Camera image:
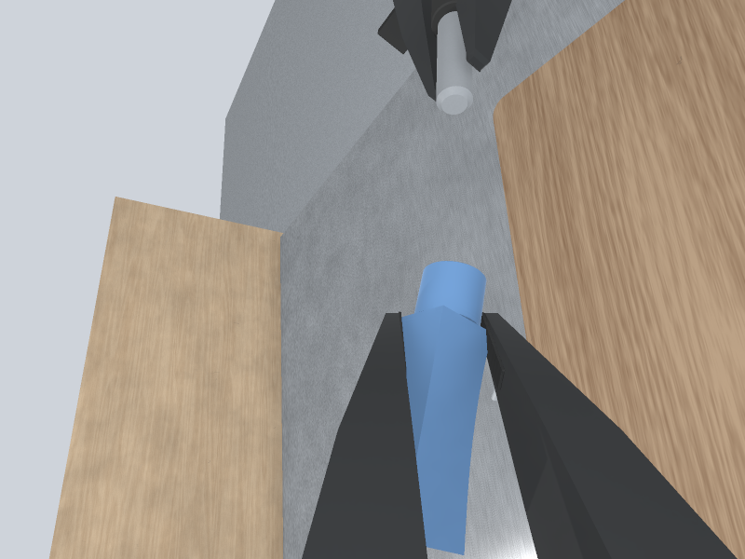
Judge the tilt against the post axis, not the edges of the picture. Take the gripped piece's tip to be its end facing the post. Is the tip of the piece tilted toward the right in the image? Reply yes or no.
yes
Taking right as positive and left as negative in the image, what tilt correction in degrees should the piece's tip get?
-8.7°
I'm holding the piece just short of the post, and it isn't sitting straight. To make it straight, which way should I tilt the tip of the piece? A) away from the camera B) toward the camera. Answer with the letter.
B
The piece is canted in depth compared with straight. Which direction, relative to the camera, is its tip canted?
Away from the camera
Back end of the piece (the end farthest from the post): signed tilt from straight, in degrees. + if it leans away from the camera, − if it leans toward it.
-4.3°
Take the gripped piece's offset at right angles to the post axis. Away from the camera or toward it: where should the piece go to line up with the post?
Toward it
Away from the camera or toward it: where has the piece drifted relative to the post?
Away from it
